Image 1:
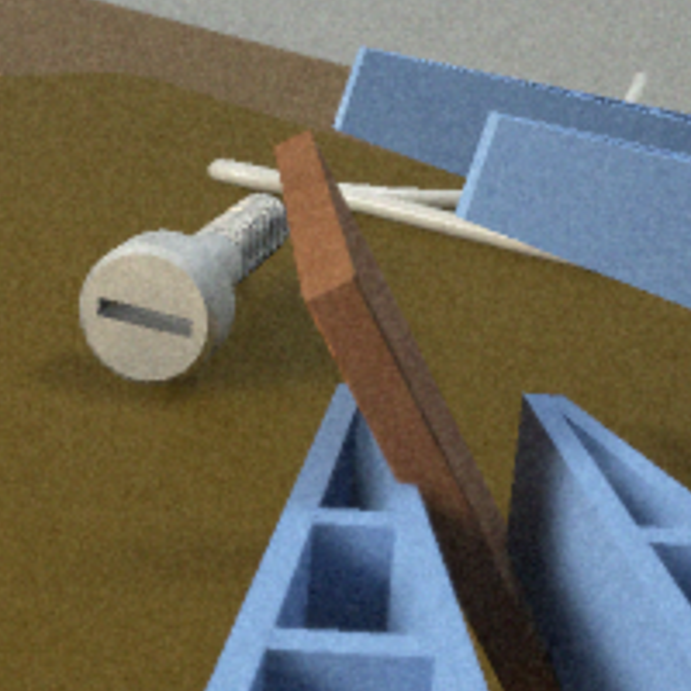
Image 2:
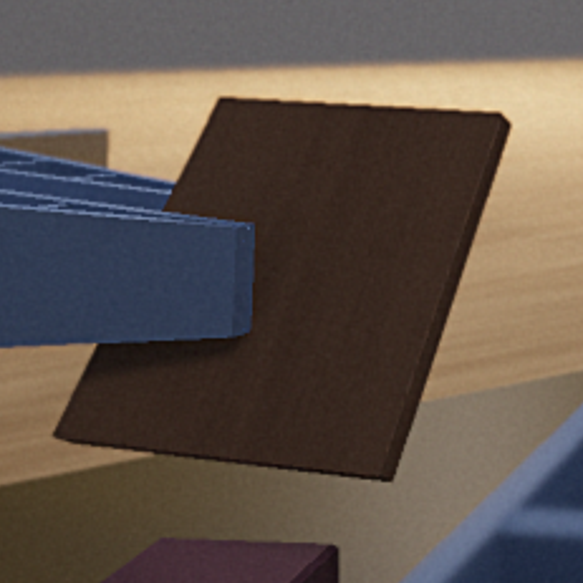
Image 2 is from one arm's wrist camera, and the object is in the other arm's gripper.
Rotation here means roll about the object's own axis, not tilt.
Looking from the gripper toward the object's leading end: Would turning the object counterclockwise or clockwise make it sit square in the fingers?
clockwise
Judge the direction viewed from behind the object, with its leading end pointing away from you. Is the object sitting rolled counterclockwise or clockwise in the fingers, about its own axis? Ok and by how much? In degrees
counterclockwise, 30 deg
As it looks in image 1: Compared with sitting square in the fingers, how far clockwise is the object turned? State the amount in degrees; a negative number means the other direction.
-30
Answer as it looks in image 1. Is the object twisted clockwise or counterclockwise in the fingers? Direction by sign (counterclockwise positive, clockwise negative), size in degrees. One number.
+30
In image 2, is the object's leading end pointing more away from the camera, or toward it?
toward
